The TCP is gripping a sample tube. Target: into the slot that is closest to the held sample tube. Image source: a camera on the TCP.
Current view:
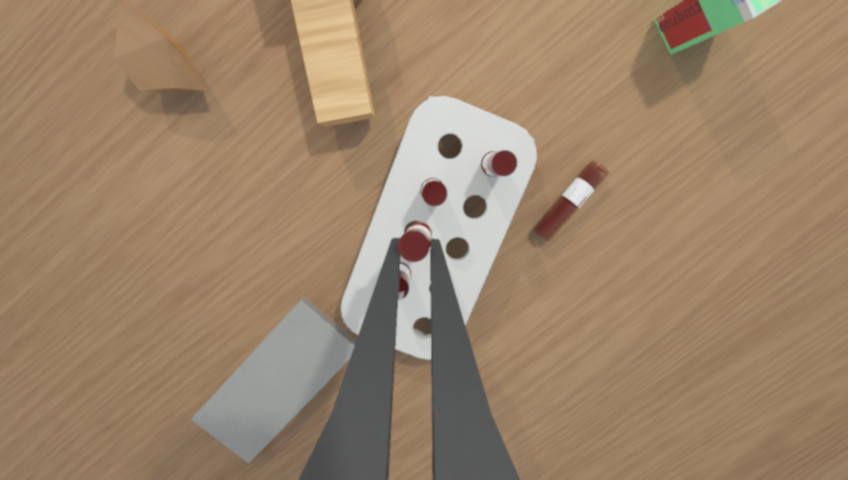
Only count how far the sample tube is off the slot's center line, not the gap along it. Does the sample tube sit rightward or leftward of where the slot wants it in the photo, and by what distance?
Rightward, 1.8 mm
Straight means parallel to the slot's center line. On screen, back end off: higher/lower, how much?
Higher, 4°
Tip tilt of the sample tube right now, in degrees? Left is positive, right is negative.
-3°
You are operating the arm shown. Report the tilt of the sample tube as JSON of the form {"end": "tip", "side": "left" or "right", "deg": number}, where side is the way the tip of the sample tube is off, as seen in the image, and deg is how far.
{"end": "tip", "side": "right", "deg": 3}
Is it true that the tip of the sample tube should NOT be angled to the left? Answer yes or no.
no
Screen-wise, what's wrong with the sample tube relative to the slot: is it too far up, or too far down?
It's too far up on the screen.
